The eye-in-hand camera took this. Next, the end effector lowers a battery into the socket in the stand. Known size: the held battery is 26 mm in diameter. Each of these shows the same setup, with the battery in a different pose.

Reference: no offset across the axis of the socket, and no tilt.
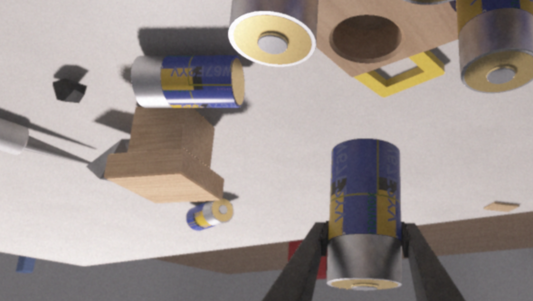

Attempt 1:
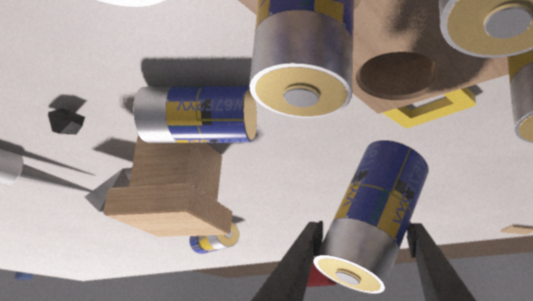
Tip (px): (396, 161)
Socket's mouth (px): (398, 78)
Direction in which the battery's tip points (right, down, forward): [0.37, -0.82, 0.43]
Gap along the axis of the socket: 24.9 mm

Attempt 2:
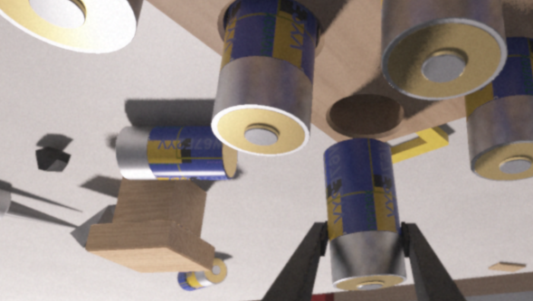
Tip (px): (356, 153)
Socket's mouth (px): (366, 118)
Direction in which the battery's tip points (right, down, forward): [-0.09, -0.94, 0.34]
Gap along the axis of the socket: 12.5 mm

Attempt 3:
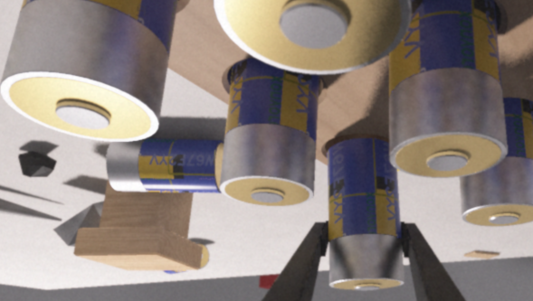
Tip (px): (361, 152)
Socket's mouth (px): (361, 151)
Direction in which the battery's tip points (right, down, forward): [-0.03, -0.96, 0.29]
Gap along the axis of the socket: 3.2 mm
